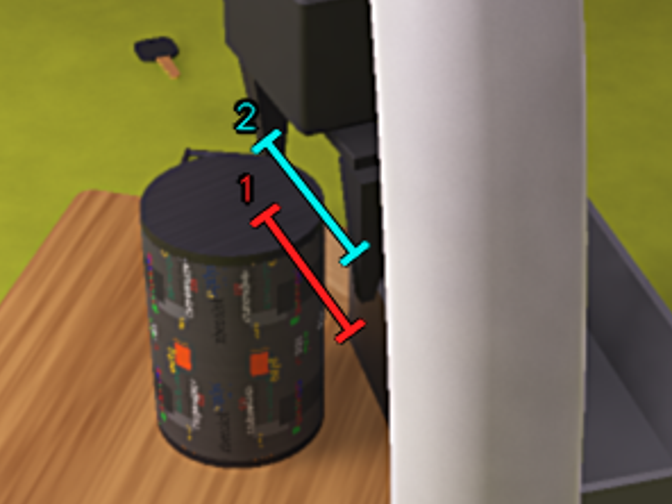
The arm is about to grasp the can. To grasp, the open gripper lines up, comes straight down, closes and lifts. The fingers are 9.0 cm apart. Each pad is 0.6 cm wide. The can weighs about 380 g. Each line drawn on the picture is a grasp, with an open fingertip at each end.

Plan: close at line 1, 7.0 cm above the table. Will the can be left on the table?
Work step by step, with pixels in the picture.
Open fingertips: (265, 215) and (350, 331)
Way in: clear.
The fingers overlap it by 4.0 cm from their tips.
They meet a corner or a slope.
That's too steep for friction to hold.
Answer: Yes.
